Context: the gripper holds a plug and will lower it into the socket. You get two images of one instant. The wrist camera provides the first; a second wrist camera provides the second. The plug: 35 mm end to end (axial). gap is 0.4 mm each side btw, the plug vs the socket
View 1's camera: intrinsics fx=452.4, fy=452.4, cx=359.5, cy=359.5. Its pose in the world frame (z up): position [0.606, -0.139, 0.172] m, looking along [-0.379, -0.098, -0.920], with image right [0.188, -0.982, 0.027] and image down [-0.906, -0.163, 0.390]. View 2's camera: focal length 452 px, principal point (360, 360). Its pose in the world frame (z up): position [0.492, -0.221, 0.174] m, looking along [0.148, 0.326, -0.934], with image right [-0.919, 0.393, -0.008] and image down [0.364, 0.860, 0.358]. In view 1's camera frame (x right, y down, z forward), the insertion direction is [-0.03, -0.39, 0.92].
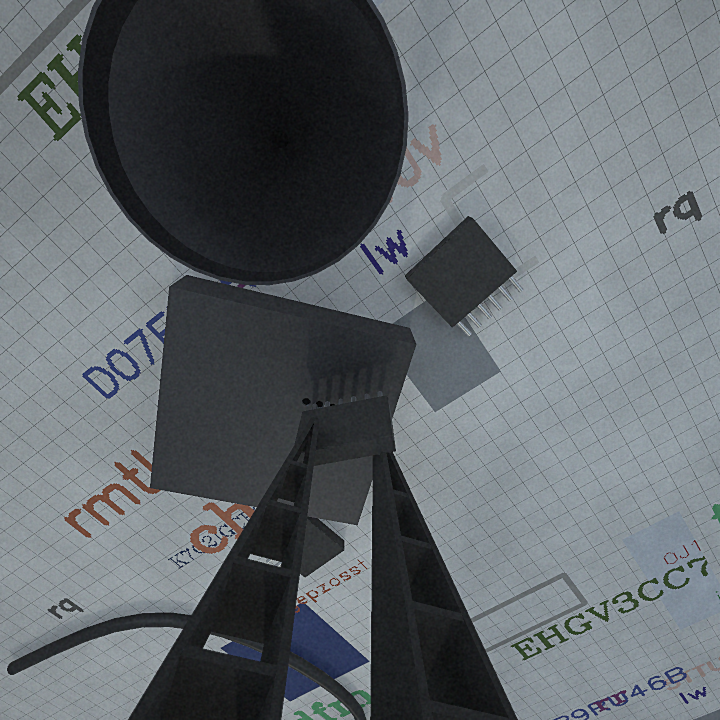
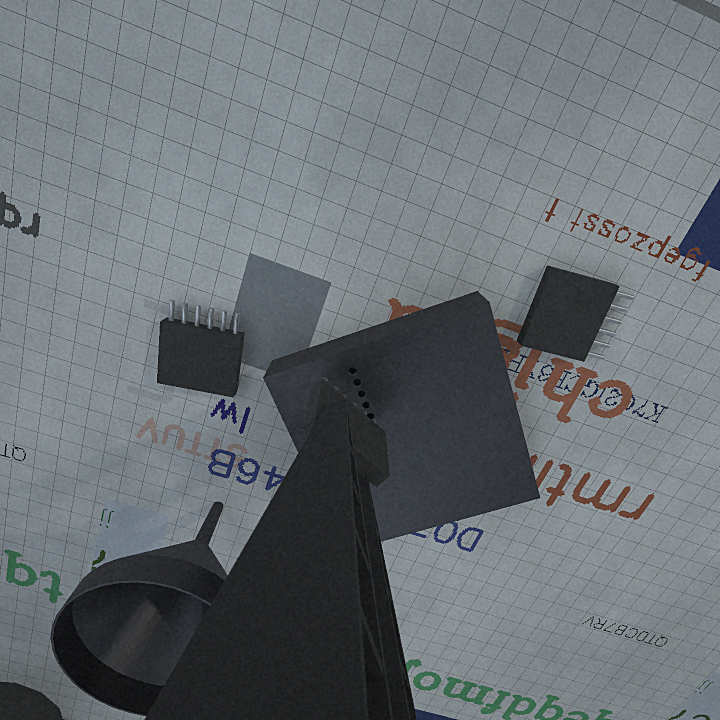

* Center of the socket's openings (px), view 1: (338, 408)
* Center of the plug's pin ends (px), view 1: (347, 399)
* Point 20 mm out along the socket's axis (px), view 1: (337, 437)
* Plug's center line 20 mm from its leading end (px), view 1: (345, 427)
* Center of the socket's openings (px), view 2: (363, 400)
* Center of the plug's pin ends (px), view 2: (349, 400)
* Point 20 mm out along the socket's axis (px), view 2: (363, 426)
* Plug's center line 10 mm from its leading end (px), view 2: (348, 413)
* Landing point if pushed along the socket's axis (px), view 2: (349, 399)
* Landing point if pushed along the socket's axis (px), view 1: (347, 398)

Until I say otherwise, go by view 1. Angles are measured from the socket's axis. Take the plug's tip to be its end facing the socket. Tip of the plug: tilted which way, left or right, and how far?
2° to the right

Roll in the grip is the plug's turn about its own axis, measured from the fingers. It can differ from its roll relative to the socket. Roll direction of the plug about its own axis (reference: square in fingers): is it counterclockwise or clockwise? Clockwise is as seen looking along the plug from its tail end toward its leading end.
Counterclockwise

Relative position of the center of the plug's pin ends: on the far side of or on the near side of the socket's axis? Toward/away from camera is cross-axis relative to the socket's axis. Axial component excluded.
Near side

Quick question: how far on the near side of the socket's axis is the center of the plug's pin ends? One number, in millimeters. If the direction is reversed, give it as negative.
+4.4

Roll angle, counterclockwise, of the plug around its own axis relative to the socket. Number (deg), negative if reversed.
+27
